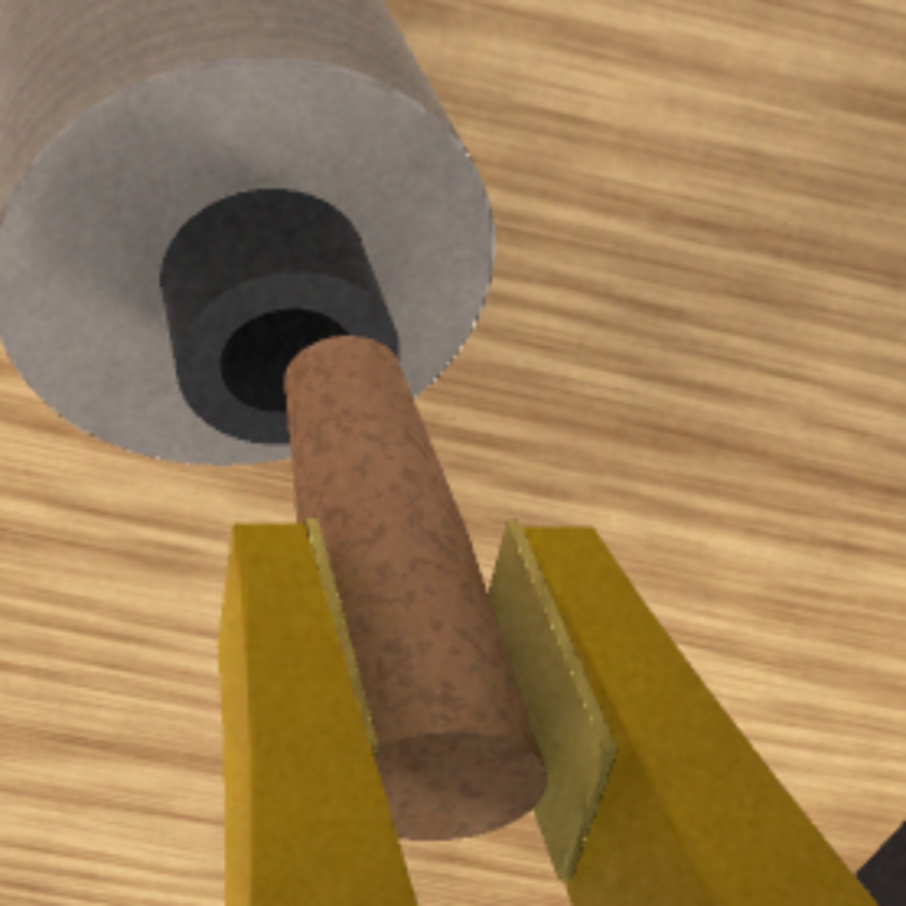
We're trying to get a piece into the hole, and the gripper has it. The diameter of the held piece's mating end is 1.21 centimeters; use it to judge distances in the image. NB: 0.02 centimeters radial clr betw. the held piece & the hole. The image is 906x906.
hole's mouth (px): (287, 361)
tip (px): (342, 376)
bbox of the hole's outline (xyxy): [220, 308, 354, 412]
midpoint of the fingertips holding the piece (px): (397, 582)
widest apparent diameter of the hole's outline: 136 px
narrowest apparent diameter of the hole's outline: 103 px
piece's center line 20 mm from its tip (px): (392, 587)
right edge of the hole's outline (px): (353, 344)
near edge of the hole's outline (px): (271, 311)
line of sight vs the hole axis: 41 degrees

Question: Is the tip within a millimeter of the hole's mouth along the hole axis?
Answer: no
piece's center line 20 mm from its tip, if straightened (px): (404, 566)
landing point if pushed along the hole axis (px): (310, 278)

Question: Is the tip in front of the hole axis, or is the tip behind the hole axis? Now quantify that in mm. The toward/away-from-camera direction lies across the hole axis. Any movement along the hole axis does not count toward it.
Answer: 8.8 mm in front

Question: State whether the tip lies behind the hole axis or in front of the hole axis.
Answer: in front

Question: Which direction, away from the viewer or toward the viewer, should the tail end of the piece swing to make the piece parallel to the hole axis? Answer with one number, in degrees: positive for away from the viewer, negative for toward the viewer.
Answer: -5

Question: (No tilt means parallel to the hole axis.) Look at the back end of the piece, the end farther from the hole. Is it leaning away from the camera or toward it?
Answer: Away

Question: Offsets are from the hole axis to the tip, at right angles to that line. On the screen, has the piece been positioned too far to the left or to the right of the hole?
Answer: It has been positioned too far to the right.

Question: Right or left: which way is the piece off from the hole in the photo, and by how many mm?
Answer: Right, 4.2 mm

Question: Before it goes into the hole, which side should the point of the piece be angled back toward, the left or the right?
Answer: It should be angled back toward the left.

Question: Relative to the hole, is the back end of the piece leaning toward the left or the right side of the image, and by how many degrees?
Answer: Toward the left side, 3 degrees
